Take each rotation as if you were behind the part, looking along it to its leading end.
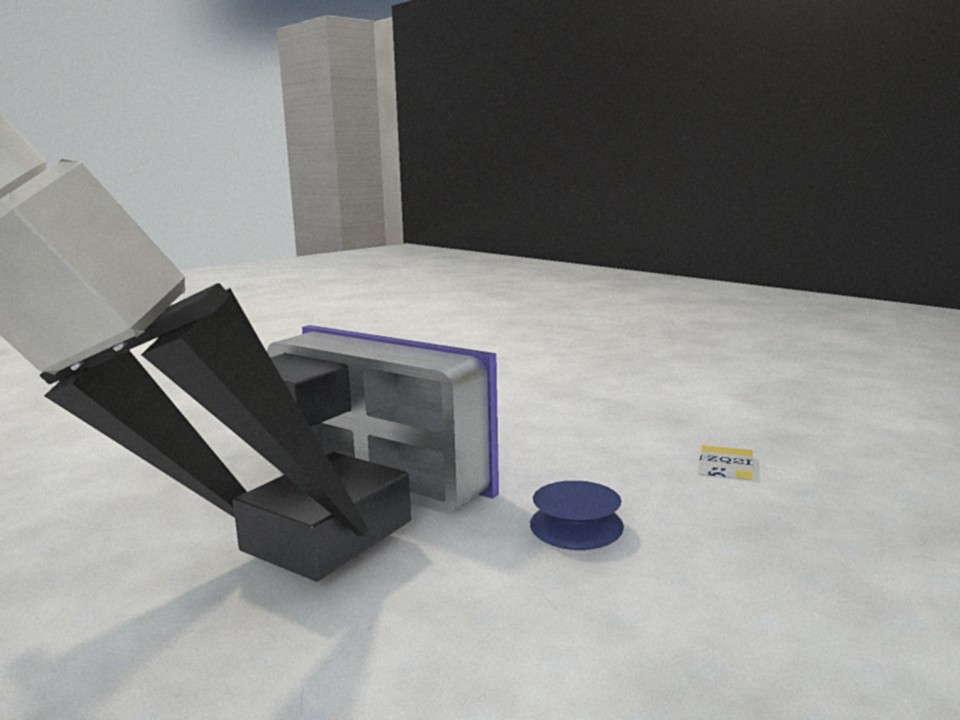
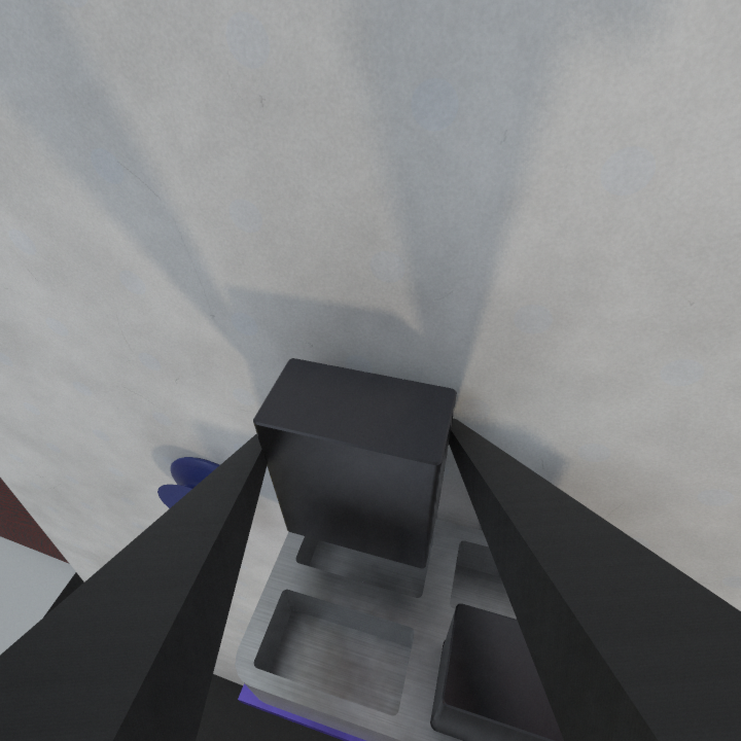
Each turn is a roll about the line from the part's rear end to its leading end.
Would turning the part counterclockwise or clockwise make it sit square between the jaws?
counterclockwise

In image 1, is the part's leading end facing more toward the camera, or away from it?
away

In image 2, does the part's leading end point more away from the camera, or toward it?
away
